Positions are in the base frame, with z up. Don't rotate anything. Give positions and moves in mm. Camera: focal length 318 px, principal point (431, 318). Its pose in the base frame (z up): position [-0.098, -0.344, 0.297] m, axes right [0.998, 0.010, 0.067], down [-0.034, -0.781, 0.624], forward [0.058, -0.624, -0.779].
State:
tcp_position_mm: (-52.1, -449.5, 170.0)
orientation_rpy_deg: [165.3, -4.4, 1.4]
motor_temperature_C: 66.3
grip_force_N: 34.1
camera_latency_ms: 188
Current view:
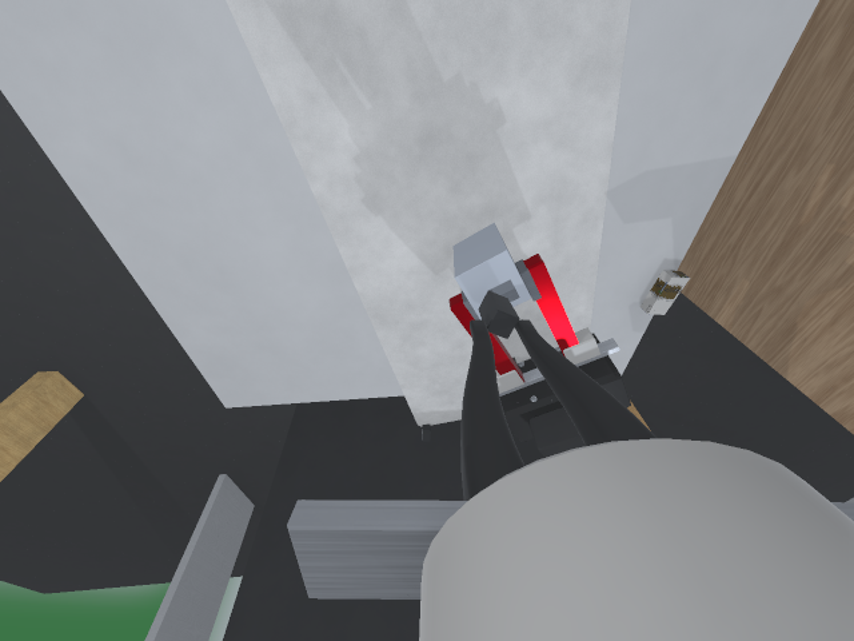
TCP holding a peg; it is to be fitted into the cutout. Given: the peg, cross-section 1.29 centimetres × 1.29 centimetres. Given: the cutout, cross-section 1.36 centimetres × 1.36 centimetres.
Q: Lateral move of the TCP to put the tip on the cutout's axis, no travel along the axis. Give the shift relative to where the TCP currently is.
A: (6.4, 6.0, 0.0)
